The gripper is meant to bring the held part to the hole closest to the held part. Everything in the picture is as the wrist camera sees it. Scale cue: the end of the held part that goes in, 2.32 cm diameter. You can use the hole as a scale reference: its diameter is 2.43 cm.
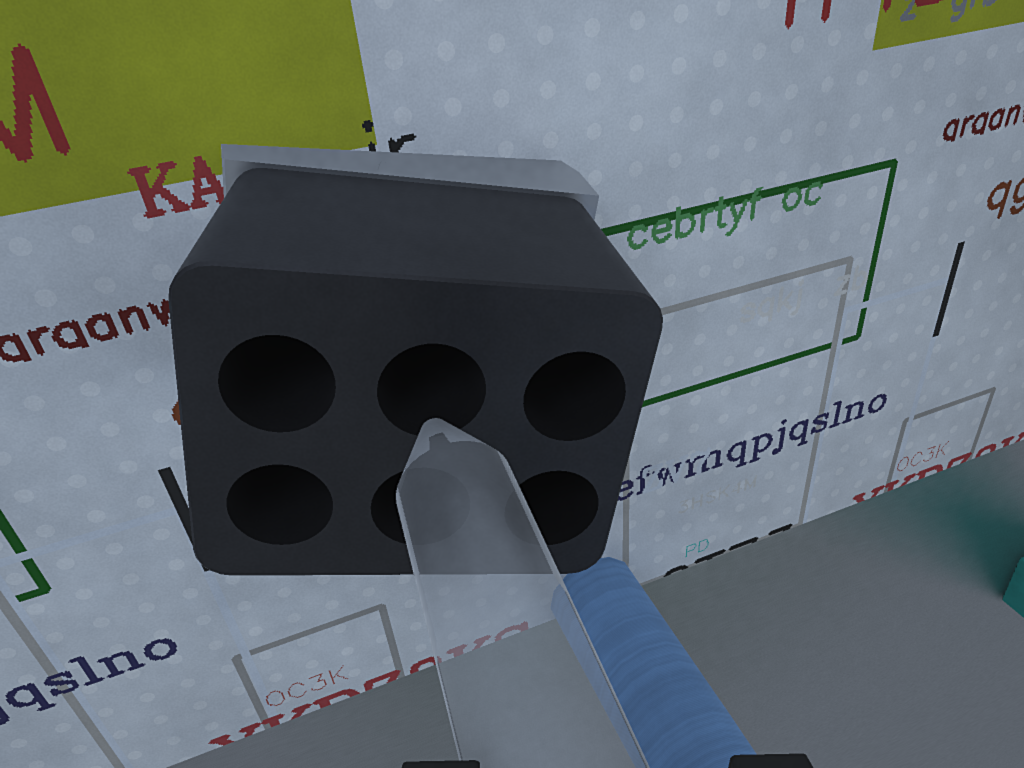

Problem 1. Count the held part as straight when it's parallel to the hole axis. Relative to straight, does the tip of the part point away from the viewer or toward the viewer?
toward
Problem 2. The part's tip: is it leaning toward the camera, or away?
toward
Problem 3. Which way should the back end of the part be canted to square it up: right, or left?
It should be canted left.
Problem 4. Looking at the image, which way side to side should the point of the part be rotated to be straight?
Right
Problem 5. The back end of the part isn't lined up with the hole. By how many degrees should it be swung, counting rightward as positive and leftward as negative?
-8°
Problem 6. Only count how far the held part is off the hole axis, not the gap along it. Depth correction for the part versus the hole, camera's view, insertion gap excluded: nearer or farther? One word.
nearer
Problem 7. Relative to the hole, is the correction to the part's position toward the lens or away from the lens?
Toward the lens
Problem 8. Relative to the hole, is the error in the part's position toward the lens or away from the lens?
Away from the lens
